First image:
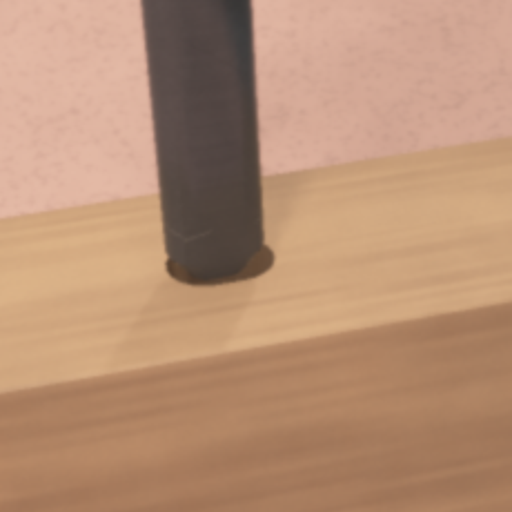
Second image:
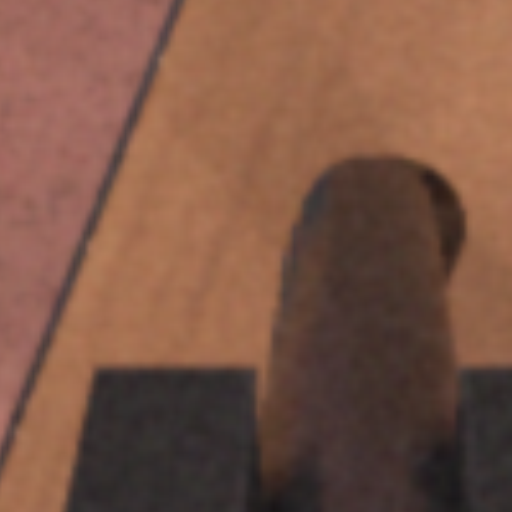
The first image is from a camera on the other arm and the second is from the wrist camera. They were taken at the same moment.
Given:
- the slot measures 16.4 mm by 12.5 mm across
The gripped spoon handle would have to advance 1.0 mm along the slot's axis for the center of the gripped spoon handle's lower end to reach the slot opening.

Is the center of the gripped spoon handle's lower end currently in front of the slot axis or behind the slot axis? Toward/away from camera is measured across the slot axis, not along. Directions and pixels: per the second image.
In front
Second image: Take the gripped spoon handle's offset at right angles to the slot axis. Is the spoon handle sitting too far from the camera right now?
No
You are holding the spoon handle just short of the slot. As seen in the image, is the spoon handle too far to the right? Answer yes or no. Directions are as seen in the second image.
No
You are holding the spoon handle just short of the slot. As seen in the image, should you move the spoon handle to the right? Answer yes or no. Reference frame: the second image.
Yes
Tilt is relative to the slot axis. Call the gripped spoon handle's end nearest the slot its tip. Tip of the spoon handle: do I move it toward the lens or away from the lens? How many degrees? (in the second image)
Toward the lens, 1.9°
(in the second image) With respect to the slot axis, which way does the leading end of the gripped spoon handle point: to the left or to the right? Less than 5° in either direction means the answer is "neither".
neither
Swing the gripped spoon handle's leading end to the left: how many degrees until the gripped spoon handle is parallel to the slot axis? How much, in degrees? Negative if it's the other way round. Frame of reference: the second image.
1.1
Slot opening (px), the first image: [220, 261]
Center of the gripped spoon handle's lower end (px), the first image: [216, 266]
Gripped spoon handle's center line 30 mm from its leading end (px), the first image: [202, 80]
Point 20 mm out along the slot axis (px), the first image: [213, 139]
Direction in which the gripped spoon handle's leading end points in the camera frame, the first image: [0.06, 0.77, 0.64]
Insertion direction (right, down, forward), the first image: [0.04, 0.79, 0.61]
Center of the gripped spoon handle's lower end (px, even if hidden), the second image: [358, 229]
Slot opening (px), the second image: [381, 249]
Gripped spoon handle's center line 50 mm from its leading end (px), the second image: [358, 470]
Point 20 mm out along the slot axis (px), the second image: [390, 335]
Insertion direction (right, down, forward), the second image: [-0.01, -0.28, 0.96]
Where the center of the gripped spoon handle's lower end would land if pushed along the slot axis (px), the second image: [358, 225]
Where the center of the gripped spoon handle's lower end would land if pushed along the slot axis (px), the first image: [216, 271]
